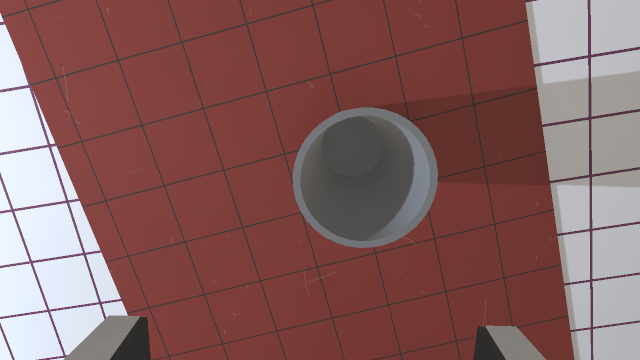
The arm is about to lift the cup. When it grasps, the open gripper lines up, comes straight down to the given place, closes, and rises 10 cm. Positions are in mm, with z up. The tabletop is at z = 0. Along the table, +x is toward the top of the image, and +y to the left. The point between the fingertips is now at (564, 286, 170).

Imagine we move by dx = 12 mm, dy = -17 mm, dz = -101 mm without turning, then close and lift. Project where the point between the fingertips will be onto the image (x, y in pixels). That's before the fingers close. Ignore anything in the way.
(347, 205)

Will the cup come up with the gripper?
Yes.
